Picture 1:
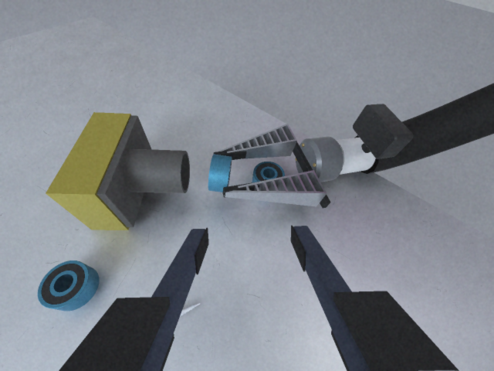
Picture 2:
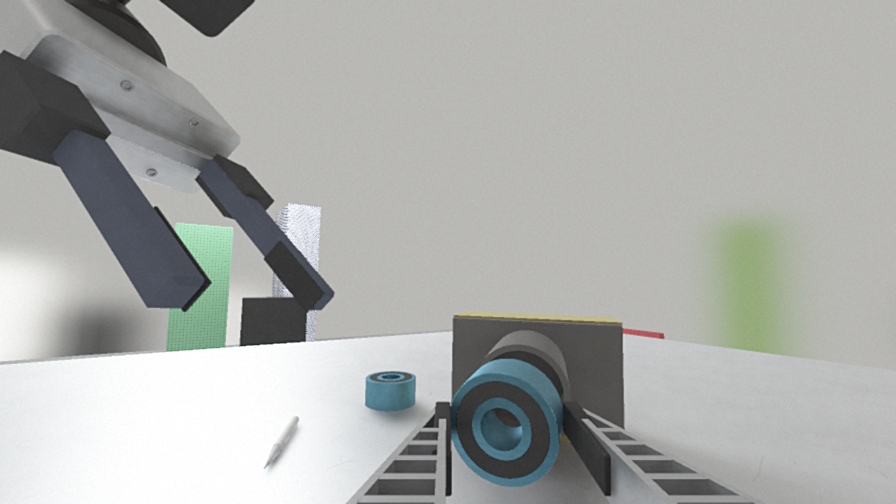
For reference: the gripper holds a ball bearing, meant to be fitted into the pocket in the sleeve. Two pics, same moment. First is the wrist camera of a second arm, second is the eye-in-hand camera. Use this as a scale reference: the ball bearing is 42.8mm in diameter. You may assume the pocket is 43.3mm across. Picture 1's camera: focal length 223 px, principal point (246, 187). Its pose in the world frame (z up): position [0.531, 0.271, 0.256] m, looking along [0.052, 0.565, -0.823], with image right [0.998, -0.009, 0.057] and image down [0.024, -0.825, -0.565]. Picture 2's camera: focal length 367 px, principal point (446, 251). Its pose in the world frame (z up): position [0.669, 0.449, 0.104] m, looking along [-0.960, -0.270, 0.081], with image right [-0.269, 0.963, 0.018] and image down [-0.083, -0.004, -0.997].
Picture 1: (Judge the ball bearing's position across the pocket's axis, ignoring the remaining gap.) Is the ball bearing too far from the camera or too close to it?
Too close to the camera, by 2 mm.
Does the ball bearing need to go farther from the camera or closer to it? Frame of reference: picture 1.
Farther from the camera, by 2 mm.
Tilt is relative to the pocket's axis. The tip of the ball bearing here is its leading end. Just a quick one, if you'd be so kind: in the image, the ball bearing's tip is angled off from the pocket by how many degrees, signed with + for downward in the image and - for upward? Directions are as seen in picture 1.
-6°
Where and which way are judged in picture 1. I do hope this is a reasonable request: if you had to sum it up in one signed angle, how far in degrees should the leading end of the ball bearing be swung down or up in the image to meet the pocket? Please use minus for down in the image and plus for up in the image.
-6°
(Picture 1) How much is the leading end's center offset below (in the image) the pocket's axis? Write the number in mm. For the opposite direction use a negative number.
0
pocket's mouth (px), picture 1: (185, 172)
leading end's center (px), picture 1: (211, 172)
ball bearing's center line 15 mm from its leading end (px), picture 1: (224, 174)
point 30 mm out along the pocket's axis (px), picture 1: (211, 172)
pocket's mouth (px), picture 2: (520, 393)
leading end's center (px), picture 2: (511, 408)
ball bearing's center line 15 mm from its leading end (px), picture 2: (504, 422)
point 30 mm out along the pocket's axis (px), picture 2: (514, 413)
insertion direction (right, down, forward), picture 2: [0.27, 0.08, 0.96]
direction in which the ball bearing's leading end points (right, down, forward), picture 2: [0.36, 0.02, 0.93]
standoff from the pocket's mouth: 30 mm
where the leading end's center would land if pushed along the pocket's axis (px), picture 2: (517, 389)
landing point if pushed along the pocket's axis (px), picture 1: (185, 171)
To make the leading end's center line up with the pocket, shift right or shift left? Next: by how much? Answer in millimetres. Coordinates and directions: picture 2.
2 mm right
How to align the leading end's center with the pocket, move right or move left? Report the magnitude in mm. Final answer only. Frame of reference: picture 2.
2 mm right
